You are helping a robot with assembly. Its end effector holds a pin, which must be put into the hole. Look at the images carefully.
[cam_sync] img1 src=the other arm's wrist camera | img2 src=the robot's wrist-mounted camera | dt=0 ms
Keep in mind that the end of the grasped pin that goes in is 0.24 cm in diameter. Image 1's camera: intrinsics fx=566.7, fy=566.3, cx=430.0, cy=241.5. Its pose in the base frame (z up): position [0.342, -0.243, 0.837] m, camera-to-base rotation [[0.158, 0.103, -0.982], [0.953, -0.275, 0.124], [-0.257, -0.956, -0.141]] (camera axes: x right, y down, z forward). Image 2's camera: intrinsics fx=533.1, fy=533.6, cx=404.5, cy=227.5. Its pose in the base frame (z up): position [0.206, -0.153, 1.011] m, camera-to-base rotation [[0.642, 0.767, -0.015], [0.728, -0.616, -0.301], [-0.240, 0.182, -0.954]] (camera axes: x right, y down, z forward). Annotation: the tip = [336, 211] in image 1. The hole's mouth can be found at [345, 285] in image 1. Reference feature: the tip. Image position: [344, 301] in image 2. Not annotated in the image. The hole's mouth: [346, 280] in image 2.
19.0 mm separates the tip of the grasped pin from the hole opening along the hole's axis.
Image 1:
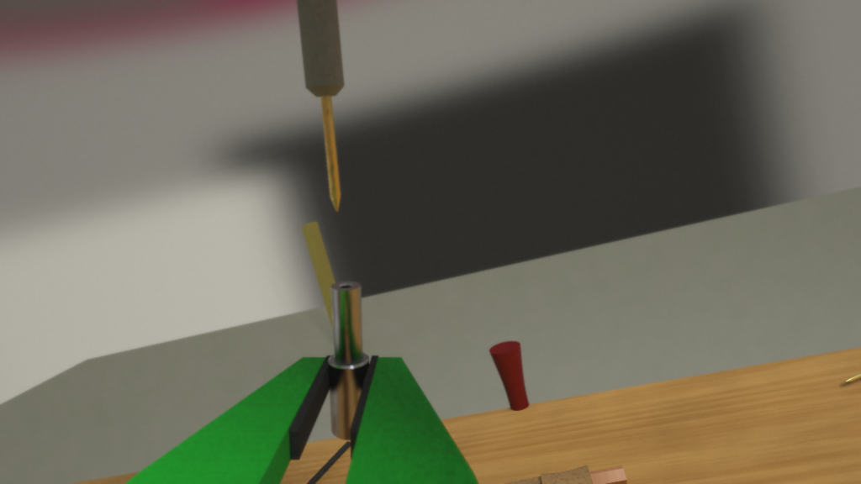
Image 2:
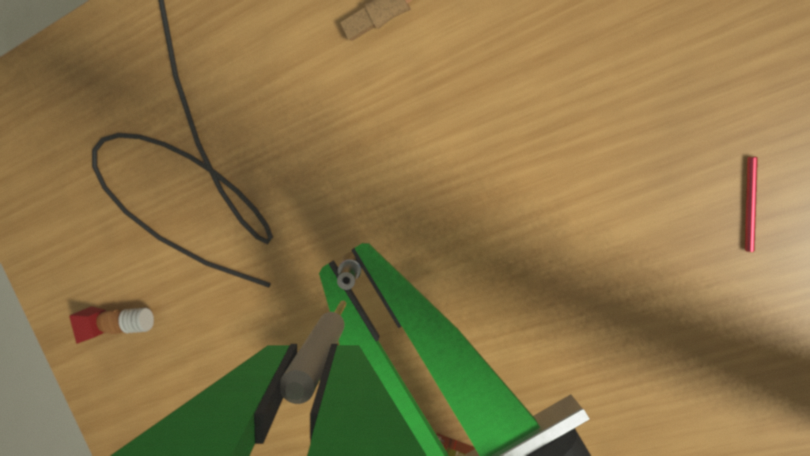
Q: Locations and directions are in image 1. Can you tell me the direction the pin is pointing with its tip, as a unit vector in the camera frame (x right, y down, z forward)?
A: [0.06, 0.98, 0.21]

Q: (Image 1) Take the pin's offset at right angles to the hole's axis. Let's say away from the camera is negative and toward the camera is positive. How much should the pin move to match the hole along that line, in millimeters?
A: -3.0 mm

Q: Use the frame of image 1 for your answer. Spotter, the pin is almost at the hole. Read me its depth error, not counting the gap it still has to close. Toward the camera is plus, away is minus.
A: +3.0 mm

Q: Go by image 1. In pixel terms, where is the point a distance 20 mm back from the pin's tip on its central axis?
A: [328, 122]

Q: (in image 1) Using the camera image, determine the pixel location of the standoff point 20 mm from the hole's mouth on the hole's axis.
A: [342, 204]

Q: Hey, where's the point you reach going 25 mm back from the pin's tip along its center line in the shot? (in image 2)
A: [332, 321]

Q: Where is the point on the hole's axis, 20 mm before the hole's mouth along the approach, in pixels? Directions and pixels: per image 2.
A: [341, 293]

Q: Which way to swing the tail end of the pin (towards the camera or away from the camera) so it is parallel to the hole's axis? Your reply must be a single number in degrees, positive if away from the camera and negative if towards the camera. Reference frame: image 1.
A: -2

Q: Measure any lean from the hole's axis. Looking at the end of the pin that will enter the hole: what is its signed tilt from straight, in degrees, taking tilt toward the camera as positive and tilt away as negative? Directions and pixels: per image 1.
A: 2°

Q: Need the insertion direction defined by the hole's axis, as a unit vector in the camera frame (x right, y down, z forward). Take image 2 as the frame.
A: [-0.03, -0.13, 0.99]

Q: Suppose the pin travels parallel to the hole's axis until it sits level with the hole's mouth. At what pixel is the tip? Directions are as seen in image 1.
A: [340, 289]

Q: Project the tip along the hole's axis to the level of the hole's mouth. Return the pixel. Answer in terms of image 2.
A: [348, 288]

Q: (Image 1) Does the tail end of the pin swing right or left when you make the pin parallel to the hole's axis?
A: right
